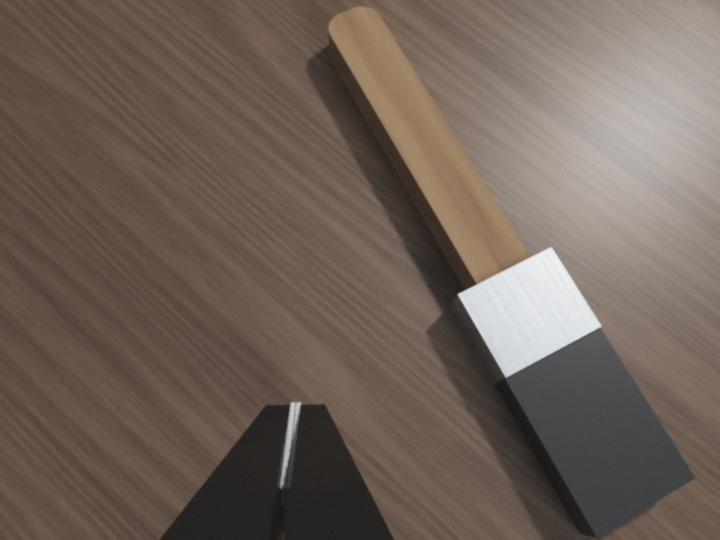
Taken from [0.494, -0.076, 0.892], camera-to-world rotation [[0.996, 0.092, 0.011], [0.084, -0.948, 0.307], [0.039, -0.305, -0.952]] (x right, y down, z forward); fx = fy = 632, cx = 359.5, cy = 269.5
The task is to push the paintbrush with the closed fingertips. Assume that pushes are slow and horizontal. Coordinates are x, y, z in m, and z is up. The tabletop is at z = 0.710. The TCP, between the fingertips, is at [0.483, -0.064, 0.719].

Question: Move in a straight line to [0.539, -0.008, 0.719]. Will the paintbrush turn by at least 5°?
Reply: No
